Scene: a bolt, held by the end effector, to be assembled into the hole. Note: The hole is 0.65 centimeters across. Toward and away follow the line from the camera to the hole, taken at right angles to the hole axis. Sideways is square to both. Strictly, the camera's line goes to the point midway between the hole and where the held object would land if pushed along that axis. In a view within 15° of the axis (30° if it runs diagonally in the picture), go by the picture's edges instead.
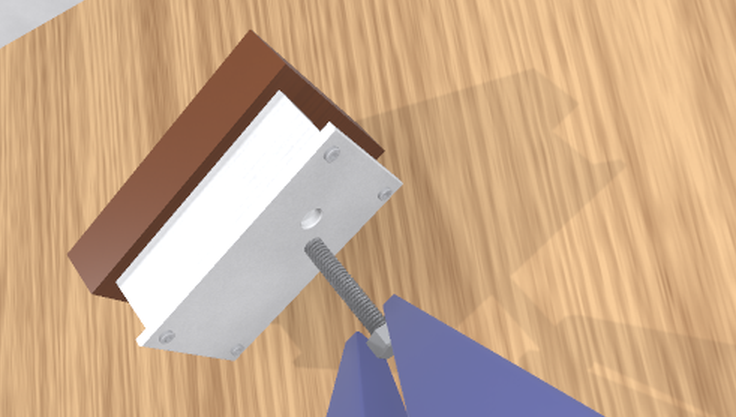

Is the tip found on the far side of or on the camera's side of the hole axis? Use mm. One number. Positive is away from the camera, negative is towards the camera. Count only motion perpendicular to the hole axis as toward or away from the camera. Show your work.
Tip at (312, 244), hole at (311, 218)
Gap along the axis ≈ 4.8 mm
Pushed straight in, it lands at (302, 233)
Its miss has a component of 4.7 px away from the camera
Scale that way ≈ 1.84 px/mm
Offset = 4.7 / 1.84 = 2.6 mm
=> +2.6
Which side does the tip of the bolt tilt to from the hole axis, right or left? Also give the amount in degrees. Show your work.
Tip at (312, 244)
30 mm back along its center line: (376, 324)
If it were straight, that would be at (378, 321)
The difference has a component of 3.3 px left
At about 3.87 px/mm, that's 3.3 / 3.87 = 0.9 mm
Its back end leans asin(0.9 / 30) = 2° that way, so its tip points right
=> 2 degrees right
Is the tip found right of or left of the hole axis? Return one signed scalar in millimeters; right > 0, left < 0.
-4.6
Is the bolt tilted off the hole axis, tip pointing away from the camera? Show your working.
Tip at (312, 244)
30 mm back along its center line: (376, 324)
If it were straight, that would be at (378, 321)
The difference has a component of 1.5 px away from the camera
At about 1.41 px/mm, that's 1.5 / 1.41 = 1.1 mm
Its back end leans asin(1.1 / 30) = 2° that way, so its tip points towards the camera
=> no
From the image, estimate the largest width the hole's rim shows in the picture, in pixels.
24
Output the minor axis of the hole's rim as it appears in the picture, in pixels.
12
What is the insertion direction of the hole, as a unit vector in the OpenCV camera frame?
[-0.55, -0.70, 0.45]
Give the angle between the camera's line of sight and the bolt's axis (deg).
63
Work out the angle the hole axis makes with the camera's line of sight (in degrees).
59
